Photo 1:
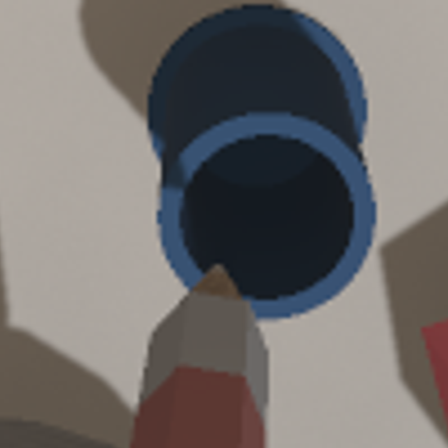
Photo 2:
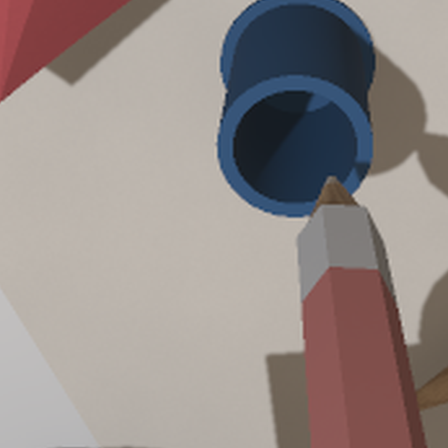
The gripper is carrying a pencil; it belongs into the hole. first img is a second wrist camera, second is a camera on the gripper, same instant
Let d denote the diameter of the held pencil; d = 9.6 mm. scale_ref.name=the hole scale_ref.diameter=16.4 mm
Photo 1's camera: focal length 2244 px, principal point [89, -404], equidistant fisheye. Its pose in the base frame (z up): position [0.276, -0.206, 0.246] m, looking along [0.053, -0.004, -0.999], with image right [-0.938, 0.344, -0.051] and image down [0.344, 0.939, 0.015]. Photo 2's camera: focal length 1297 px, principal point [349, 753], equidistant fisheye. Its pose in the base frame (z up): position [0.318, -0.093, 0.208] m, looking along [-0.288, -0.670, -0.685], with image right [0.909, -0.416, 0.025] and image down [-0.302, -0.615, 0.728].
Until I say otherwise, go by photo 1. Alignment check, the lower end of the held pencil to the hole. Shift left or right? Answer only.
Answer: right
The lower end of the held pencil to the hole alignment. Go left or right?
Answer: right
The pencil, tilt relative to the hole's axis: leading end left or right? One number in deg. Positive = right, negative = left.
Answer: 2.1
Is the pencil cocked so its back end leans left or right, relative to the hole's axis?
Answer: left
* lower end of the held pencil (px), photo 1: [217, 269]
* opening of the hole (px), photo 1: [266, 218]
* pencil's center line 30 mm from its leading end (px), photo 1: [204, 393]
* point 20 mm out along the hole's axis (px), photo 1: [273, 284]
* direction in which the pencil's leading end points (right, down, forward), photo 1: [0.09, -0.02, 1.00]
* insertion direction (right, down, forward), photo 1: [0.05, -0.01, 1.00]
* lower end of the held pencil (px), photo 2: [331, 179]
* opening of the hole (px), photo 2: [295, 147]
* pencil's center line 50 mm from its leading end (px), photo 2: [359, 376]
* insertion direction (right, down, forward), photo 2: [-0.03, -0.73, 0.68]
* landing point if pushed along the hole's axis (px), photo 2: [330, 140]
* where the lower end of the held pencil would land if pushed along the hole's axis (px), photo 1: [217, 223]
